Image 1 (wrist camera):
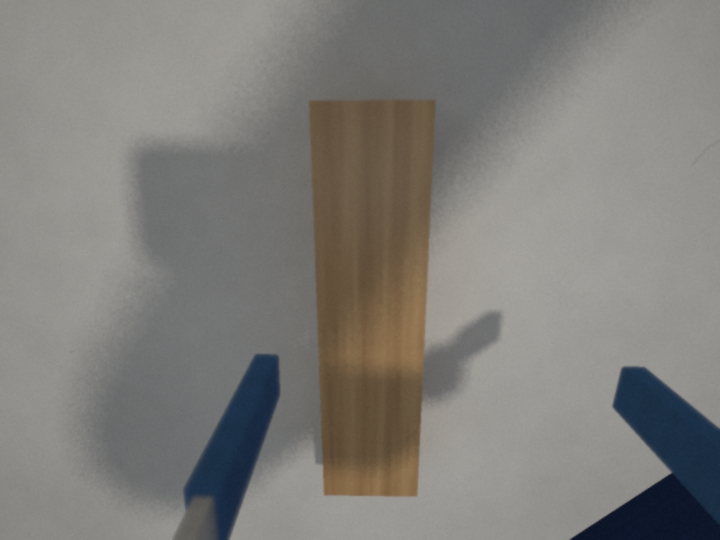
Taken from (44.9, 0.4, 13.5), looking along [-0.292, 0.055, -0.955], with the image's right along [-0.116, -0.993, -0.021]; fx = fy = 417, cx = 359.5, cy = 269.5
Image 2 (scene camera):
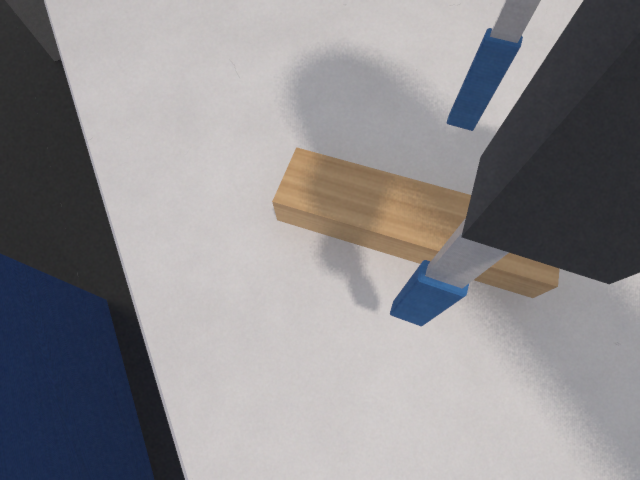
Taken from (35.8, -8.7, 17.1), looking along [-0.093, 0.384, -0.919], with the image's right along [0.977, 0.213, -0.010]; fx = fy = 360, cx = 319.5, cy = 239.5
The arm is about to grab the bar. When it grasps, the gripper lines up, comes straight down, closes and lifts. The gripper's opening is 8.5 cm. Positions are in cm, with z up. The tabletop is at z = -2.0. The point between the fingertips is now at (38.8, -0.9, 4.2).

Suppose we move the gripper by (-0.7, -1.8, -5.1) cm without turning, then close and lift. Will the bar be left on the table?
Yes.

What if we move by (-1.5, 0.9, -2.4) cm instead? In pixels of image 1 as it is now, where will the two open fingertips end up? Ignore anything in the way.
(277, 378) and (542, 387)

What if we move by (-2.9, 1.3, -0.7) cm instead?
(257, 453) and (549, 464)

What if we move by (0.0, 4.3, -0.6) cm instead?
(129, 378) and (440, 388)

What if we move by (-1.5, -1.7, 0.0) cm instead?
(352, 419) and (678, 431)

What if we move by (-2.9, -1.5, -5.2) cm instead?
(356, 366) and (575, 373)

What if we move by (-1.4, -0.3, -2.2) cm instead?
(310, 375) and (582, 385)

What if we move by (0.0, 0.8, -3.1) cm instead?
(274, 326) and (536, 335)
